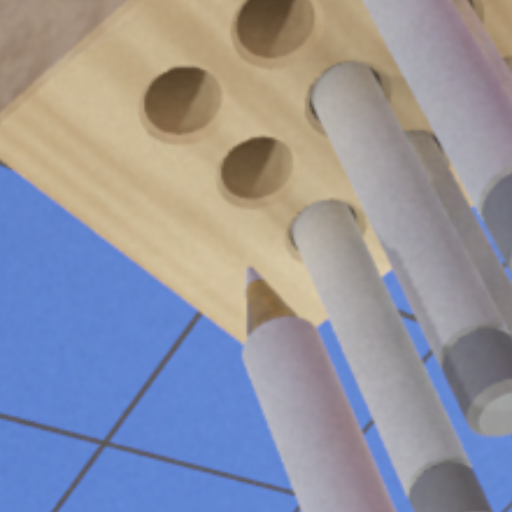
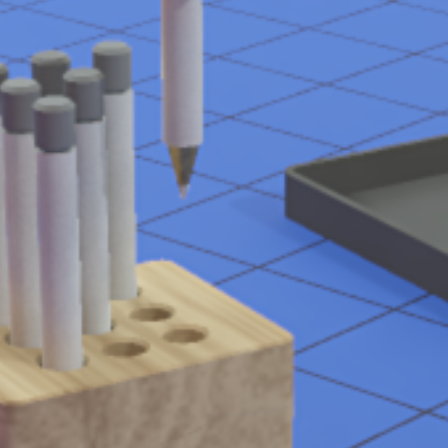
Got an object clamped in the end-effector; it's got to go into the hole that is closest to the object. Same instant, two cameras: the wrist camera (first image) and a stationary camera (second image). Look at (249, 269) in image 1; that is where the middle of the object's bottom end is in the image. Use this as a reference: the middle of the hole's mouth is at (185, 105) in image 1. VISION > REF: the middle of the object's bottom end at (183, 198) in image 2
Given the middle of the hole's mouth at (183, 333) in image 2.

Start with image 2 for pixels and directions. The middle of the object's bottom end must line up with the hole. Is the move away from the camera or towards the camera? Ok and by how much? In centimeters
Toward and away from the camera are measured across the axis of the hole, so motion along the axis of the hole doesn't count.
0.03 cm away
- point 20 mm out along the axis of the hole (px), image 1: (228, 210)
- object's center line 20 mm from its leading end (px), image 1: (301, 396)
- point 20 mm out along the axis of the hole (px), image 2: (182, 244)
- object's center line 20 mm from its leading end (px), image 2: (182, 105)
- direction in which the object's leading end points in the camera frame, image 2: [-0.01, 0.89, 0.45]
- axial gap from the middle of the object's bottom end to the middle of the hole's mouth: 3.03 cm
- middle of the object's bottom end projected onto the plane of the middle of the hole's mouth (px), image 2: (185, 333)
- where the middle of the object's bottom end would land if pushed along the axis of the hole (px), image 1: (181, 104)
